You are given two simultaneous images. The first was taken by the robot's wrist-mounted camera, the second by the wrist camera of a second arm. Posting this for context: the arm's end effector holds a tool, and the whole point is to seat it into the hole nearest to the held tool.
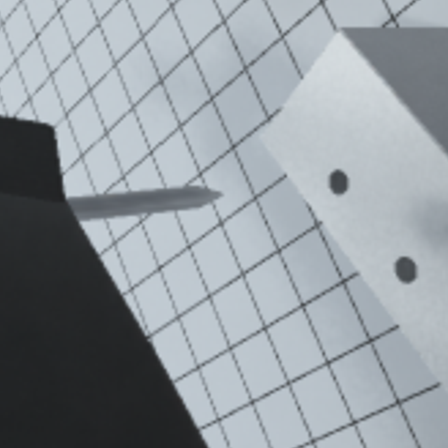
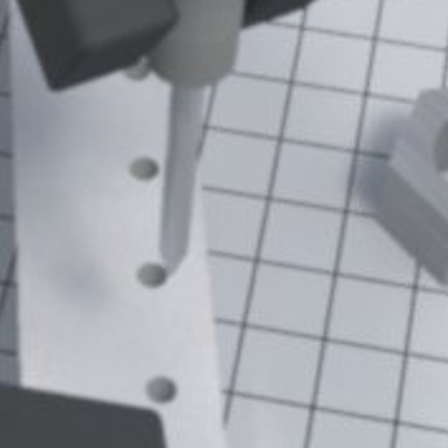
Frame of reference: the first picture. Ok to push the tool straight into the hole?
Yes. It's lined up and straight, so guide it straight in.
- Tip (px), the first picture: [222, 194]
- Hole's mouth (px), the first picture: [338, 182]
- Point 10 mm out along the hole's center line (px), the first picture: [292, 187]
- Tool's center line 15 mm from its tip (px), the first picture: [140, 202]
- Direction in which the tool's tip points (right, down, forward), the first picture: [0.85, -0.05, 0.52]
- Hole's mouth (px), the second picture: [161, 389]
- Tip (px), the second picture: [171, 274]
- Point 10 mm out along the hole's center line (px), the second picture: [165, 345]
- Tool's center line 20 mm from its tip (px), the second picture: [181, 159]
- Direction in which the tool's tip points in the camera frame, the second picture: [0.01, 0.50, 0.86]
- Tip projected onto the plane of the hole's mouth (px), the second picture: [160, 389]
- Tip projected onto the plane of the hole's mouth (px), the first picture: [339, 182]
